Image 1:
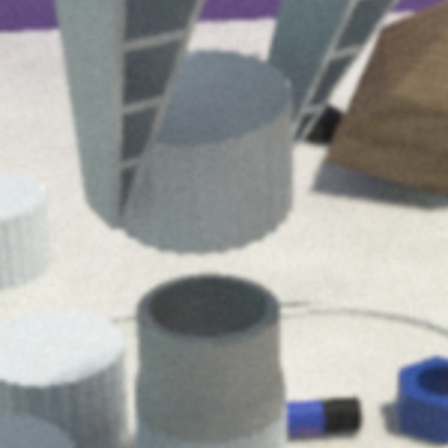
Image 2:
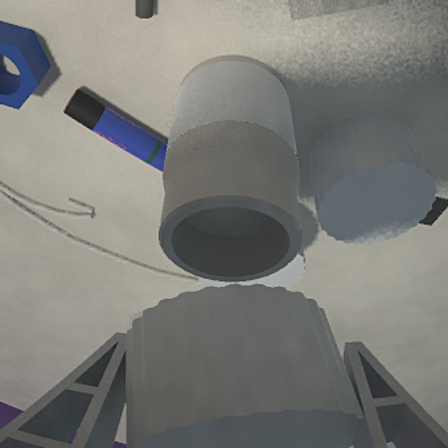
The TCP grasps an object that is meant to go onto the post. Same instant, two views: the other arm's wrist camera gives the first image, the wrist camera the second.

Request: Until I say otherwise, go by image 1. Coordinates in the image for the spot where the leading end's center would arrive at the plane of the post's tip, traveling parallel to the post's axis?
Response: (205, 304)
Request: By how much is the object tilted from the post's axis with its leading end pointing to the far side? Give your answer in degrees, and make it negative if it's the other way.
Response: 9
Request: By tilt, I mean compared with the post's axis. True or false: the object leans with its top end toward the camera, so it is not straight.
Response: True
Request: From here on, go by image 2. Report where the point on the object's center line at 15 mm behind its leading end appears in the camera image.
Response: (238, 399)
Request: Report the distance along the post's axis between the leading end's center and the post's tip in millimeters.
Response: 28 mm
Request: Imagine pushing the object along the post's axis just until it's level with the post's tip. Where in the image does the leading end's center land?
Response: (229, 248)
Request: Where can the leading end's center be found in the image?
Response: (228, 342)
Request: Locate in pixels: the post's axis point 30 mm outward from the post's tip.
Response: (229, 348)
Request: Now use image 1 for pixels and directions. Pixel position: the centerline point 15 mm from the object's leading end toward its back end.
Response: (198, 145)
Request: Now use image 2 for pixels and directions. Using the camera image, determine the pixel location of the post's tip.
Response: (230, 245)
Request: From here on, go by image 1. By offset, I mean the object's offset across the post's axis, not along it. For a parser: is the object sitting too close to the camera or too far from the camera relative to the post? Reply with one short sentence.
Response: It is too far from the camera.
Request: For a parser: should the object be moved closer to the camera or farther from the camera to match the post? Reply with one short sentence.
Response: It should be moved closer to the camera.
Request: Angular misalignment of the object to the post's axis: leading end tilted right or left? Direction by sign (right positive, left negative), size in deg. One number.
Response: 3
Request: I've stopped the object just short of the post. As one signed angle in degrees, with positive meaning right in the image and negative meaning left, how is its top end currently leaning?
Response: -3°
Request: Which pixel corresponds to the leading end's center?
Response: (202, 201)
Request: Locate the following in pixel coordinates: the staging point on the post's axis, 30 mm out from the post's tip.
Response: (205, 193)
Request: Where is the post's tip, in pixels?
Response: (208, 306)
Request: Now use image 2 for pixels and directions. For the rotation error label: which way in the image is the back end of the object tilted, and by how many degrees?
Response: Right, 8°
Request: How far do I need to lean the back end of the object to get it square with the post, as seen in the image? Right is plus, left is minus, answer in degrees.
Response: -8°
